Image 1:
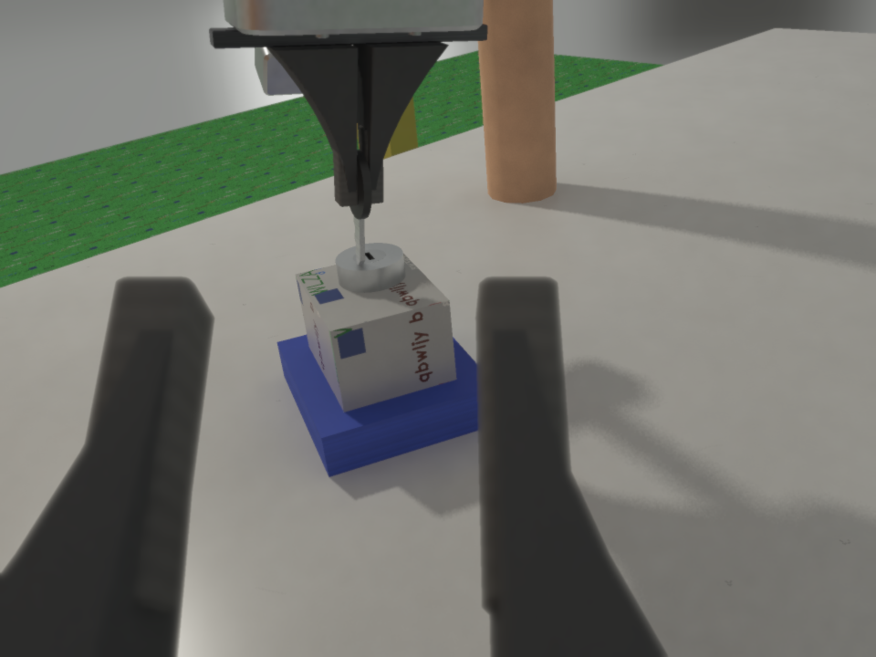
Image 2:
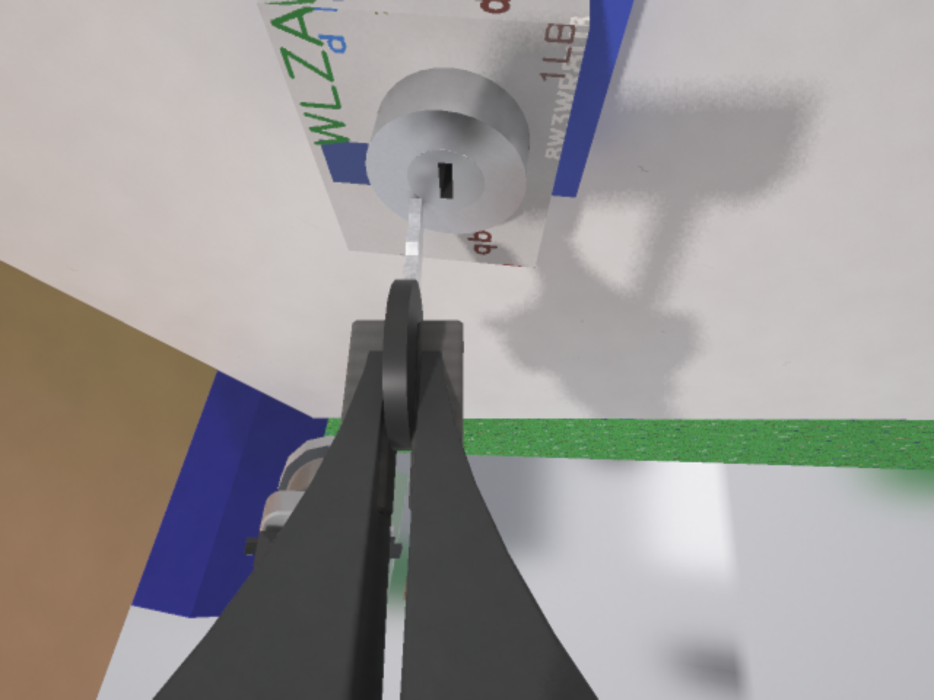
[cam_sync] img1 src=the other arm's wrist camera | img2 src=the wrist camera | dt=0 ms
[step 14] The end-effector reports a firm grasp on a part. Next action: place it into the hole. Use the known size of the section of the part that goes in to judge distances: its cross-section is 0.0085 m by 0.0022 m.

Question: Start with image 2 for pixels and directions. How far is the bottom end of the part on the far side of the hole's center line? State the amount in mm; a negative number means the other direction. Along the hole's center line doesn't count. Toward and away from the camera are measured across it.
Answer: 7

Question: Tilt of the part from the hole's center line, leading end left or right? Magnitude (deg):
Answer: 6.4° left

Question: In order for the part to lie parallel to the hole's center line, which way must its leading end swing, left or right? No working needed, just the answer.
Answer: right
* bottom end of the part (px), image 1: (360, 263)
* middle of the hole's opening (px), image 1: (369, 256)
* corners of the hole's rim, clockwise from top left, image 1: (363, 253), (369, 252), (375, 259), (369, 260)
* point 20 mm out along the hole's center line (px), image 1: (363, 212)
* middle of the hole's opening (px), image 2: (446, 181)
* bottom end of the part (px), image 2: (416, 203)
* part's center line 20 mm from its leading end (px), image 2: (411, 289)
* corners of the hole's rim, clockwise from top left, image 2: (437, 162), (452, 163), (453, 199), (440, 197)
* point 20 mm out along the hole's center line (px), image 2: (430, 271)
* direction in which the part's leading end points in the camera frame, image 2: [0.00, -0.91, 0.42]
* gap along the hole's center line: 0 mm
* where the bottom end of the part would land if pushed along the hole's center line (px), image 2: (417, 202)
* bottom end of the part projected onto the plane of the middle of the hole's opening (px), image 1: (360, 264)

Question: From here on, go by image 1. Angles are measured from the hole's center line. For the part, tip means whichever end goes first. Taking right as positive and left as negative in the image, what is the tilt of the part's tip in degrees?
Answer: -6.3°
